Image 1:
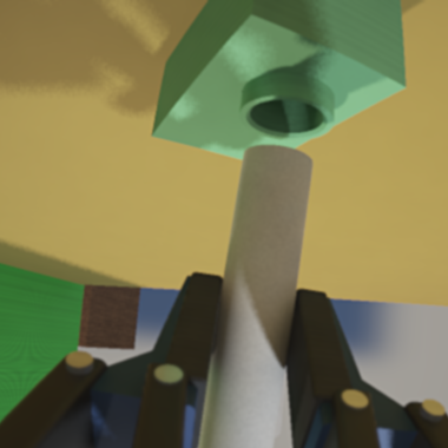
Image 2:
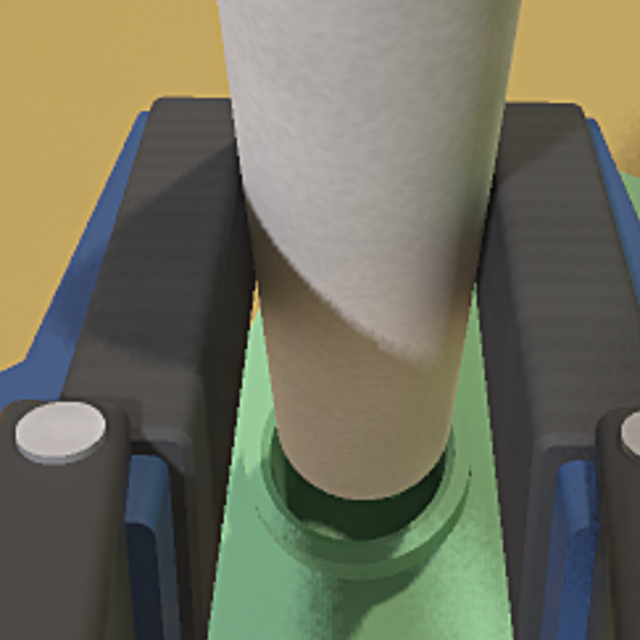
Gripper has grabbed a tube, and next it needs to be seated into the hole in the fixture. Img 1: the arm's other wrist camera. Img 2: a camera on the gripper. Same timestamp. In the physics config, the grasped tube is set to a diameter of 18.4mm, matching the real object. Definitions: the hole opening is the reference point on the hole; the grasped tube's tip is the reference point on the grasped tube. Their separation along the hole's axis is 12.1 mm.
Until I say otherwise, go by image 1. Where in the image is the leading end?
(278, 159)
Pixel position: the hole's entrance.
(286, 120)
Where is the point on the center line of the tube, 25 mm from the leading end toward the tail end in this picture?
(264, 251)
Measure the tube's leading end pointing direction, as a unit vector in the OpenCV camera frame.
[0.14, -0.99, 0.04]
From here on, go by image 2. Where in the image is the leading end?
(363, 414)
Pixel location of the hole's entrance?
(357, 450)
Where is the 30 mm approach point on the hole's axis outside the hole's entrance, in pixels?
(339, 352)
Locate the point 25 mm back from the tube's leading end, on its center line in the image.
(365, 315)
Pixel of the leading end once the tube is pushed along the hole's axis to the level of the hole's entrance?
(369, 449)
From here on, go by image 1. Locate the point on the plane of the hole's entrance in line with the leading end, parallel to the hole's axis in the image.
(281, 119)
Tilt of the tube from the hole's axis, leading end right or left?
Right
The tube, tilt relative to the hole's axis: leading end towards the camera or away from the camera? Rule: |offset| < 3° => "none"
none
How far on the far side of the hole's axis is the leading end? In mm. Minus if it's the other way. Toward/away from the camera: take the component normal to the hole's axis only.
-0.1
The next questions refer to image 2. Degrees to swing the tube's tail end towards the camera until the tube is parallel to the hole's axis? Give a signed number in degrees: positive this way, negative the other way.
1.0
